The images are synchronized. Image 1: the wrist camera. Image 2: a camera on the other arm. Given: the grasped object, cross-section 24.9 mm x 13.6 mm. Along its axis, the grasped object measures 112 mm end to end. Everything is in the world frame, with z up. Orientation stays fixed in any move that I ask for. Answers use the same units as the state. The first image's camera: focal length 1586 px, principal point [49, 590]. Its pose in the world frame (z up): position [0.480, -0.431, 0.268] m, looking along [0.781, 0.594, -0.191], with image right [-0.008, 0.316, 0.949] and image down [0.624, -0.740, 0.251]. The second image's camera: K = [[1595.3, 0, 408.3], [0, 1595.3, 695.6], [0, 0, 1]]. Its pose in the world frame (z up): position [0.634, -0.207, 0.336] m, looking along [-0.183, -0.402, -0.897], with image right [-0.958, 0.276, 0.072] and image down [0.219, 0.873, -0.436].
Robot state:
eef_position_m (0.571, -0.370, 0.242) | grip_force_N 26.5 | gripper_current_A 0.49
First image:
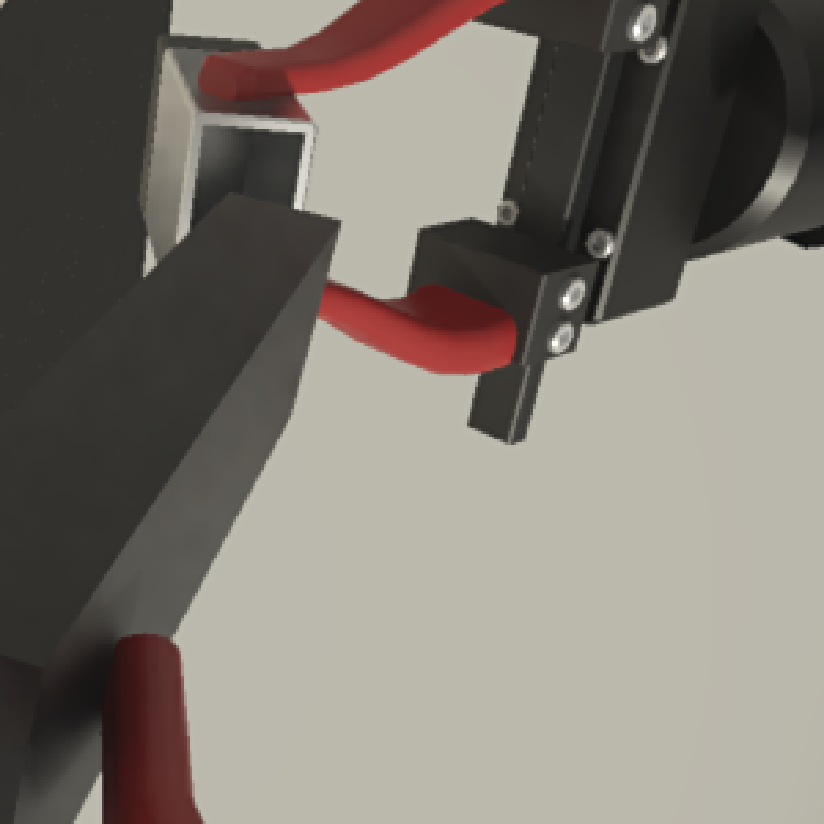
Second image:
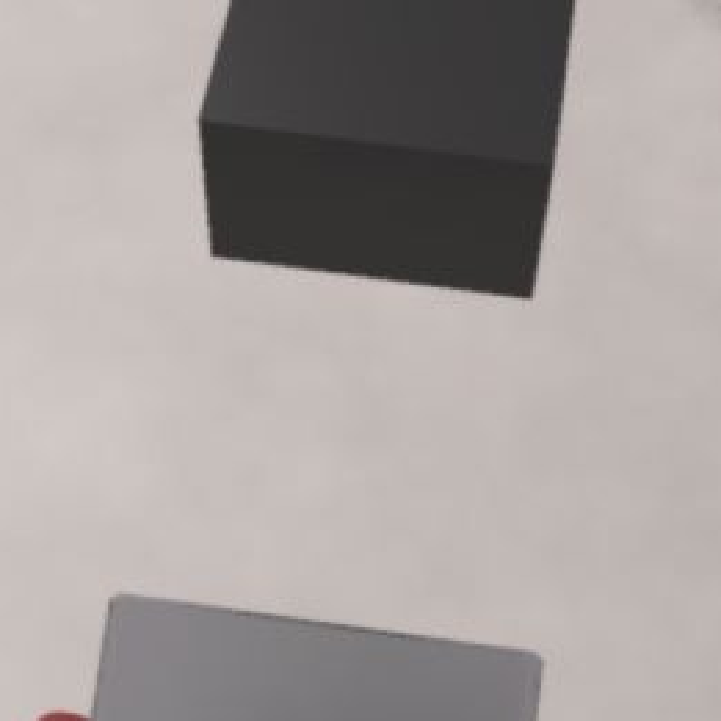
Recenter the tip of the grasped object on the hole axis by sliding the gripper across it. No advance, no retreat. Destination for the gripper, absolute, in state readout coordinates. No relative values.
(0.570, -0.369, 0.243)
